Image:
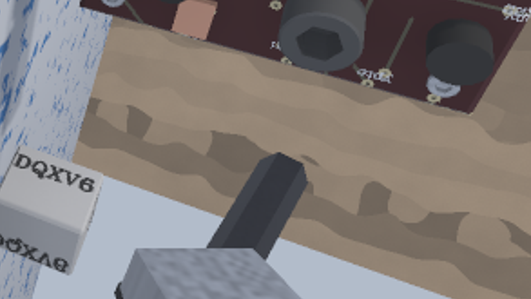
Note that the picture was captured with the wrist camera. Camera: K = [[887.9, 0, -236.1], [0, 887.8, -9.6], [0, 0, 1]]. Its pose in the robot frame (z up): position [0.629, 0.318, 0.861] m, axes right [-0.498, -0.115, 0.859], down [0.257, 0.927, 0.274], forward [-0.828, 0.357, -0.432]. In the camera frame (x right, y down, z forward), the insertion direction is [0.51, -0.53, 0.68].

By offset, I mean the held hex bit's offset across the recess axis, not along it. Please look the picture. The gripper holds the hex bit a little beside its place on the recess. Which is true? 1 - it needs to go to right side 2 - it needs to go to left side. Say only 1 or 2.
1

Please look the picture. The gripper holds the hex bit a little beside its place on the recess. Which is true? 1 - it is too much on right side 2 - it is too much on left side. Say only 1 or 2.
2

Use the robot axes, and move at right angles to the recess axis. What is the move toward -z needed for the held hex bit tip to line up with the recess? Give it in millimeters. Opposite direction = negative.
-1.6

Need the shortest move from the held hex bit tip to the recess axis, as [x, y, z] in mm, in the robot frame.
[0.4, -1.2, 1.6]

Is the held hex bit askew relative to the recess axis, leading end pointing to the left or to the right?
Right

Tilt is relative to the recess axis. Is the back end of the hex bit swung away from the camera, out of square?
No

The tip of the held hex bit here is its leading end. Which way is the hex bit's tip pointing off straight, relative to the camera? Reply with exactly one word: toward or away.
away

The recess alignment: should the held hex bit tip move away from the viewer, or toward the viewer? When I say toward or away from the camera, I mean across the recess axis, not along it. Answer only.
Toward

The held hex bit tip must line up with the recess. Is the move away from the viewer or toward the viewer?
Toward

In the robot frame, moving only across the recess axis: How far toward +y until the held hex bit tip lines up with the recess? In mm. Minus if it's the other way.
-1.2

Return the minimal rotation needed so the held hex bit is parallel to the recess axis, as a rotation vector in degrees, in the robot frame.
[4, -11, 1]

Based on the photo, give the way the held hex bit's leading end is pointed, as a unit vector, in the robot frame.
[-0.94, -0.28, 0.20]

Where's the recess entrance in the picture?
(319, 43)

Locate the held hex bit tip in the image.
(284, 169)

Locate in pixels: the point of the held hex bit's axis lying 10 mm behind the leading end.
(258, 214)

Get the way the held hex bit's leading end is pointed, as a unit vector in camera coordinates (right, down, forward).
[0.67, -0.45, 0.59]

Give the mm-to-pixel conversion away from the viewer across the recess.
5.3

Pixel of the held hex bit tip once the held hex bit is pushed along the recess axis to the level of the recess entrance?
(305, 46)
